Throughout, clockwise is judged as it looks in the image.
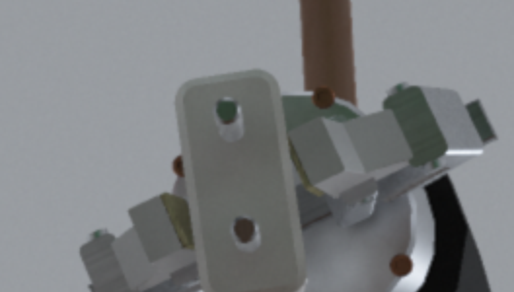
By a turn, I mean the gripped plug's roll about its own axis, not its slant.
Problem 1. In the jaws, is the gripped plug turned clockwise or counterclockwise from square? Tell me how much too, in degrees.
Clockwise, 16 degrees
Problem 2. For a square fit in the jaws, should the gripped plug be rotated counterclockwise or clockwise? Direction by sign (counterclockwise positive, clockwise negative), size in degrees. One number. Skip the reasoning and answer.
16
